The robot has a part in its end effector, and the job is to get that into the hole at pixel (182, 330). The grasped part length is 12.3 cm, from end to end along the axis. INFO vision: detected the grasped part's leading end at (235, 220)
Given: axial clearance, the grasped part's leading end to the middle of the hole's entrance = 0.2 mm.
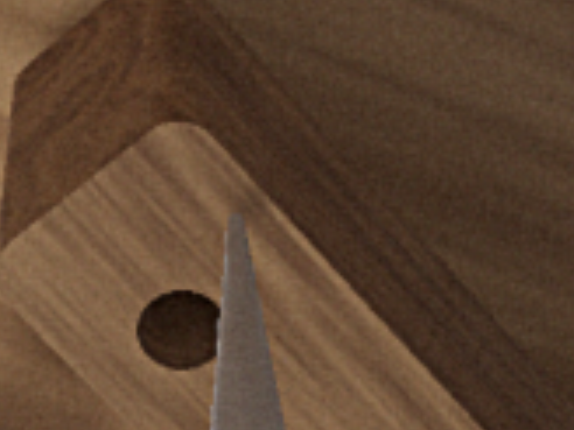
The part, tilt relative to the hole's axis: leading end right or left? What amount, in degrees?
3° right
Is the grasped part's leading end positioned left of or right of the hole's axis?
Right
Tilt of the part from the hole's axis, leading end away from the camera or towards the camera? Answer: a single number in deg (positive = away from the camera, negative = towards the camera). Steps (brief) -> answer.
If it were straight, the part would be seen about 25° from end-on
It's seen about 30° from end-on
Its rear end leans 30 - 25 = 5° away from the camera, so its leading end points towards the camera
=> -5
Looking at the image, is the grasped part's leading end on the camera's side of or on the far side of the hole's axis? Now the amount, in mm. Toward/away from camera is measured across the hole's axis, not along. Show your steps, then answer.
Leading end at (235, 220), hole at (182, 330)
Gap along the axis ≈ 0.2 mm
Pushed straight in, it lands at (235, 219)
Its miss has a component of 104.3 px towards the camera
Scale that way ≈ 9.24 px/mm
Offset = 104.3 / 9.24 = 11.3 mm
=> 11.3 mm to the camera's side
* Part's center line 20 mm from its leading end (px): (242, 333)
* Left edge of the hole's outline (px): (137, 335)
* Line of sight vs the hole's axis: 28°
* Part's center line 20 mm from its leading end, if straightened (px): (251, 316)
